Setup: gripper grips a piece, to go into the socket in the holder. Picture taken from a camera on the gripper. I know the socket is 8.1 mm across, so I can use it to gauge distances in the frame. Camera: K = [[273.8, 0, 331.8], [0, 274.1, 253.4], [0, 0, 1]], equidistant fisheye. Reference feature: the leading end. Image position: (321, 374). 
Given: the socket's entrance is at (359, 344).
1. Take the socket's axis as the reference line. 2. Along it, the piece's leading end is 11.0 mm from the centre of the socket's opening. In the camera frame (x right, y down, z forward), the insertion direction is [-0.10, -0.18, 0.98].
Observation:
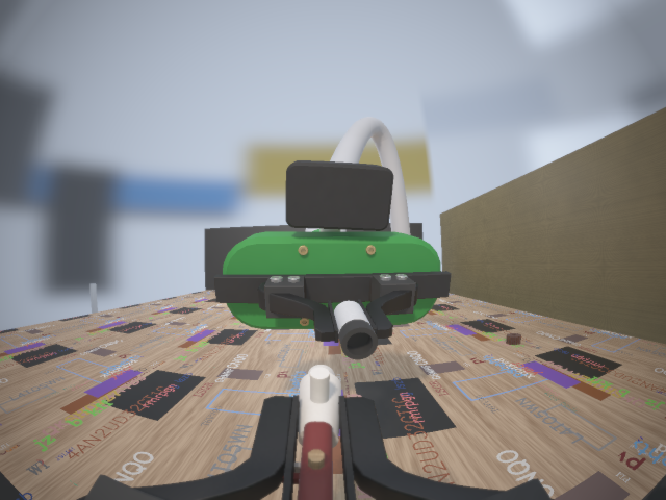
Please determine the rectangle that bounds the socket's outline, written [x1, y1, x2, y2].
[346, 332, 372, 355]
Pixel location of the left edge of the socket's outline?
(346, 347)
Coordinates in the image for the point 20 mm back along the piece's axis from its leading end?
(318, 430)
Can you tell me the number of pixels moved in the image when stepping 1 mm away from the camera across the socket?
2.8
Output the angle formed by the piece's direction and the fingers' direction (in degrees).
2 degrees
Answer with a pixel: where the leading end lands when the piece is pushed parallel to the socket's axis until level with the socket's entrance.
(318, 353)
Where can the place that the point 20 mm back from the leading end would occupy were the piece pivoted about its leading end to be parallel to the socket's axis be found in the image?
(327, 427)
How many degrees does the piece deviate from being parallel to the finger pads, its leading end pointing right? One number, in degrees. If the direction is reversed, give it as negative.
2
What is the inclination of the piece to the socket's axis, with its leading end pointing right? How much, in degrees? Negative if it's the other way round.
6
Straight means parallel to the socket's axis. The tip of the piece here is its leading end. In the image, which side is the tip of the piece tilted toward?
Right
